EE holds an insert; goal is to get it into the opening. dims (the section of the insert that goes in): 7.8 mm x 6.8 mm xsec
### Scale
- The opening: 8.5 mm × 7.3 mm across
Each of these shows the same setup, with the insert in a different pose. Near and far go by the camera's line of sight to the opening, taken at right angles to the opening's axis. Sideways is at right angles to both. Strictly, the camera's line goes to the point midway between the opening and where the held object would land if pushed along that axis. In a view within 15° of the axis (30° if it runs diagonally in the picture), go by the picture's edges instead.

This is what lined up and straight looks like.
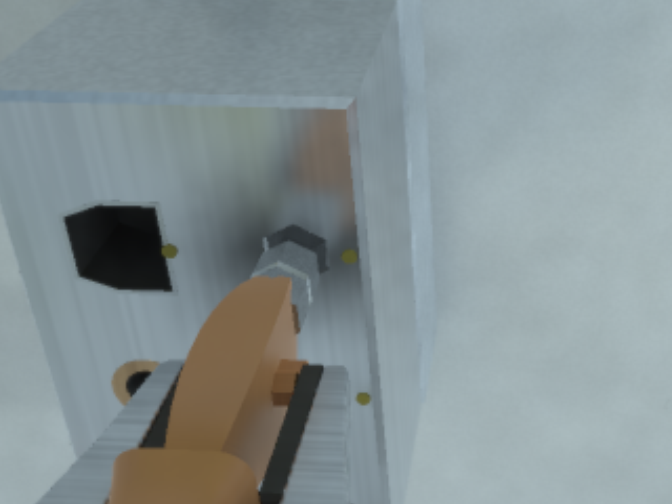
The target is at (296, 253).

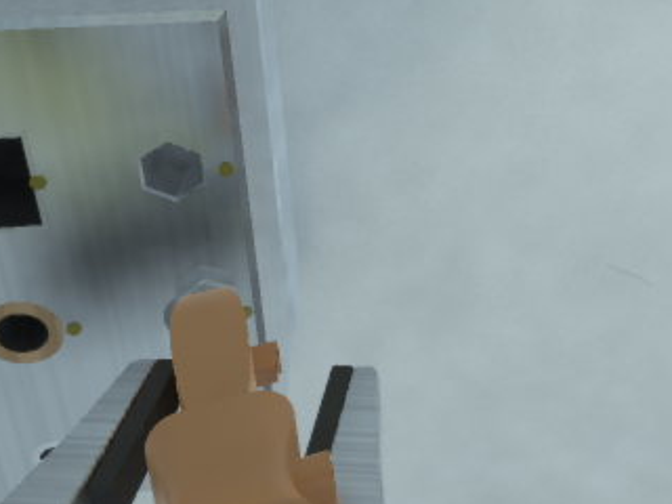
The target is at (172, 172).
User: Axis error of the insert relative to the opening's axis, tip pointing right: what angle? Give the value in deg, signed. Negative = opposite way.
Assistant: -8

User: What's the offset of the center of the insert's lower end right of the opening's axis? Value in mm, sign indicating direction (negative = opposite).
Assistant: 7.6

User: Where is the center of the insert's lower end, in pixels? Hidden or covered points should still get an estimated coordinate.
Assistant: (205, 291)

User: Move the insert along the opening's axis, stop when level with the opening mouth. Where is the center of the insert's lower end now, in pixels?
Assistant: (217, 234)

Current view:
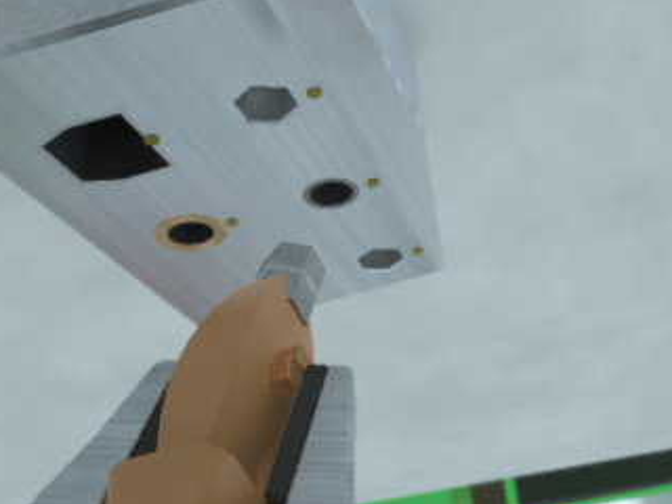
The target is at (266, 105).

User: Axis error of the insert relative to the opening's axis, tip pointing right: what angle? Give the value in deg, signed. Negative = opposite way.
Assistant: 17

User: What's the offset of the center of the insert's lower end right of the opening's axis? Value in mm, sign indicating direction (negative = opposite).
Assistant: 3.2

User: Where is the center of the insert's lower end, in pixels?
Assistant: (295, 264)

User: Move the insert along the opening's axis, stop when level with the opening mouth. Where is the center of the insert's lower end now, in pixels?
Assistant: (290, 128)

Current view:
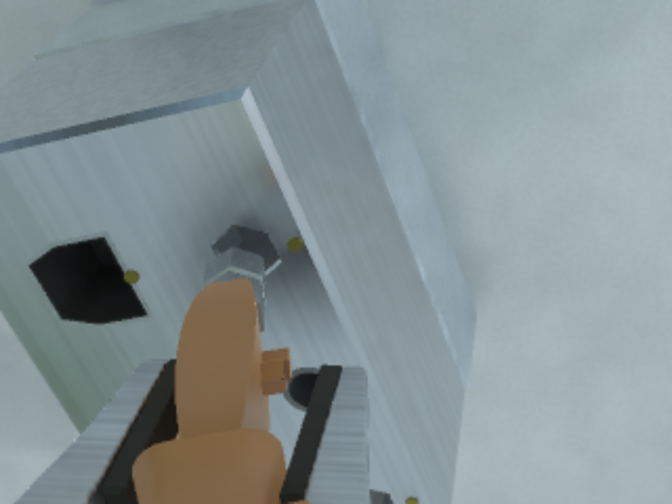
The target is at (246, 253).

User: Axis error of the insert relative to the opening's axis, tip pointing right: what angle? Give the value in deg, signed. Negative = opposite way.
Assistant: -12

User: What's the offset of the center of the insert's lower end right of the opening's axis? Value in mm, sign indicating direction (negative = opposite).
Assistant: -0.1

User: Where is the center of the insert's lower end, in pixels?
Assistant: (236, 271)

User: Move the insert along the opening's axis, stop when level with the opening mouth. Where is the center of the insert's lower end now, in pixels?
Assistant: (245, 253)

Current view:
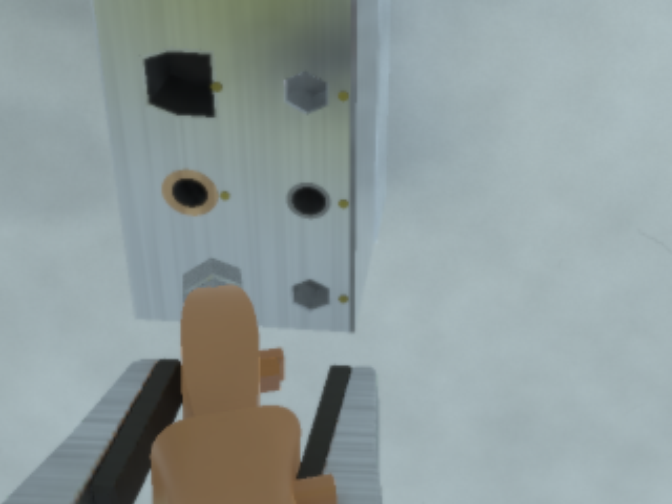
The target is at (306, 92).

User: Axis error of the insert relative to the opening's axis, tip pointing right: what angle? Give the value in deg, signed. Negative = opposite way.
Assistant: -14

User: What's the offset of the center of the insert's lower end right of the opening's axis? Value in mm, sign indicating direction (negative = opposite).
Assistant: -1.6

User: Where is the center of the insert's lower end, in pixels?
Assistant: (211, 284)

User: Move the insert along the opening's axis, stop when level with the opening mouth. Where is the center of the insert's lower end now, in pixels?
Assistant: (305, 72)

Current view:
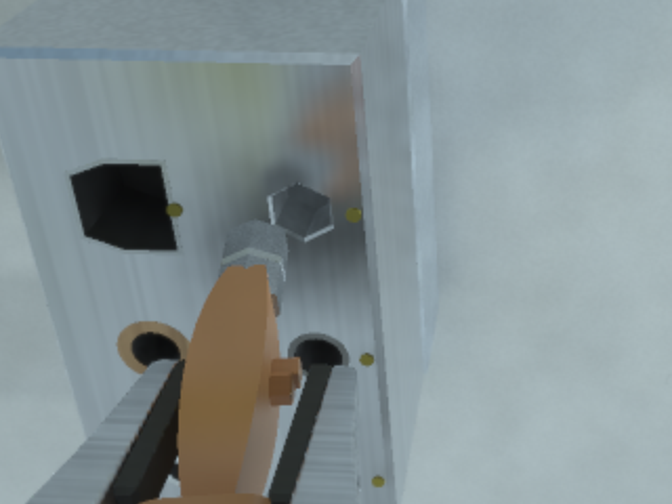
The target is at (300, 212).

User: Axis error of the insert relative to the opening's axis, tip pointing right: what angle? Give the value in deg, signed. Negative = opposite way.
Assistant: -13

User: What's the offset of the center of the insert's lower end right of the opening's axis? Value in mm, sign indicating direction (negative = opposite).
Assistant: -3.3

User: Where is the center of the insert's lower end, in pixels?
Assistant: (258, 239)

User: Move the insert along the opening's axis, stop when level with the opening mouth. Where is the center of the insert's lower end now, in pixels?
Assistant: (272, 210)

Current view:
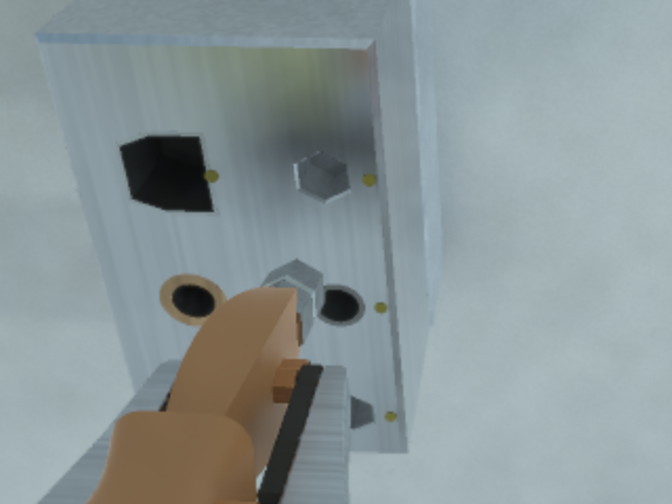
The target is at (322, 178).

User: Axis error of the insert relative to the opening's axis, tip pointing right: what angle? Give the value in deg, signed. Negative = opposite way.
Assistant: 6

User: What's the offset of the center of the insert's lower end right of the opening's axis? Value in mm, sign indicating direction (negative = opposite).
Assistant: 2.1

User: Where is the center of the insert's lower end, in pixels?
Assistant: (298, 285)

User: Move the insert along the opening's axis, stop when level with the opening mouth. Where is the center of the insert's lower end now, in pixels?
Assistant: (333, 190)

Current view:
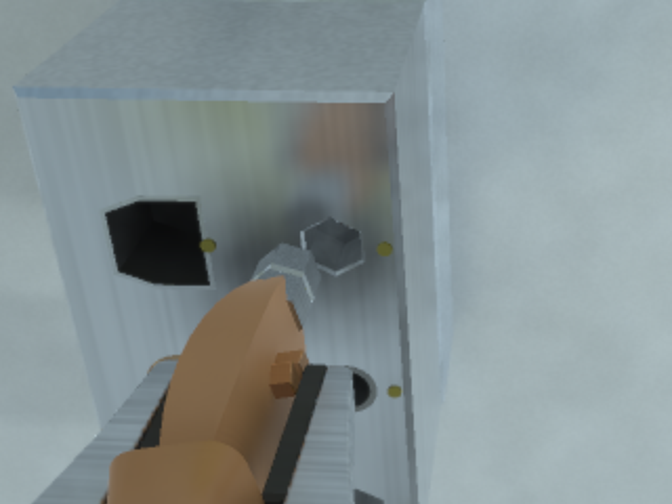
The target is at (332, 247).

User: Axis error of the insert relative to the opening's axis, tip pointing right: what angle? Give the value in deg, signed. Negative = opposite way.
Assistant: 0

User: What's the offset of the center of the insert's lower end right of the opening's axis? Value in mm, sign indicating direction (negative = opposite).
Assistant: -4.0

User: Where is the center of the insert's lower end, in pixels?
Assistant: (291, 267)

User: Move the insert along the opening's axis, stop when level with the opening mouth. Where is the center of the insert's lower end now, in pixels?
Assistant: (301, 242)
